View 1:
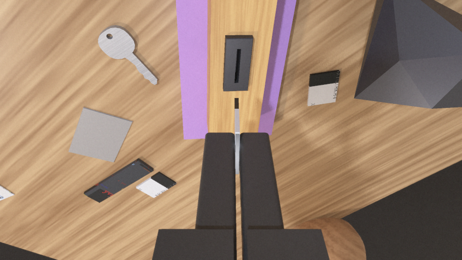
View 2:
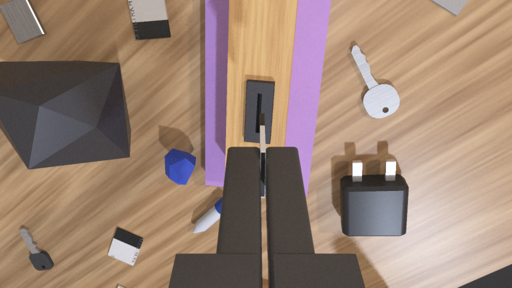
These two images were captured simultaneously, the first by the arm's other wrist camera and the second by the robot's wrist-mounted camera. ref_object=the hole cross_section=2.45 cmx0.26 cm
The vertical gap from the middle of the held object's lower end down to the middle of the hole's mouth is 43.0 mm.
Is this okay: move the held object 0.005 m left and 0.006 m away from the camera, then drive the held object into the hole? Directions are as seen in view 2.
Not yet. Swing the held object's back end 9.9° left and 7.7° towards the camera, pivoting on its leading end. Turn it 2.4° clockwise, as seen from its back end. Then make that move, and slide it straight in.
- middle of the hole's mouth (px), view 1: (237, 66)
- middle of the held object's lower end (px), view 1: (236, 117)
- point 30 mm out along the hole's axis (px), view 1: (245, 96)
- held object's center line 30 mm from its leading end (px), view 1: (237, 151)
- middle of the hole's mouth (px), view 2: (258, 113)
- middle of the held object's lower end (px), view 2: (261, 135)
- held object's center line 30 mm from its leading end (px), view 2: (262, 172)
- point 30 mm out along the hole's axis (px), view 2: (251, 131)
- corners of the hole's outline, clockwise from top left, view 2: (257, 93), (262, 93), (259, 133), (255, 132)
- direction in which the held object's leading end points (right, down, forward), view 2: [0.00, -0.55, 0.84]
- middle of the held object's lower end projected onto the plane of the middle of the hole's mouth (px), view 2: (270, 108)
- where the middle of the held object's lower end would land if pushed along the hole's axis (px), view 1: (226, 72)

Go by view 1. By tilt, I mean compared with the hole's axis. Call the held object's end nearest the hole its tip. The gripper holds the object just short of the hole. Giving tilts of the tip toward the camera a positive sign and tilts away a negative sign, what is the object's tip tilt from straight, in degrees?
-11.5°

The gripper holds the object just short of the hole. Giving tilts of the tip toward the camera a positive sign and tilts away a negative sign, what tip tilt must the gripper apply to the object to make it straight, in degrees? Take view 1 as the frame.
+11.5°

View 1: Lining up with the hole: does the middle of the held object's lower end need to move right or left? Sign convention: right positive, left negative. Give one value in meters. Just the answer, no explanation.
0.007

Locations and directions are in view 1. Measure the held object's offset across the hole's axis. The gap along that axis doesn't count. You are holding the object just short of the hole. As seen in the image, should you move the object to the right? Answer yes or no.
Yes
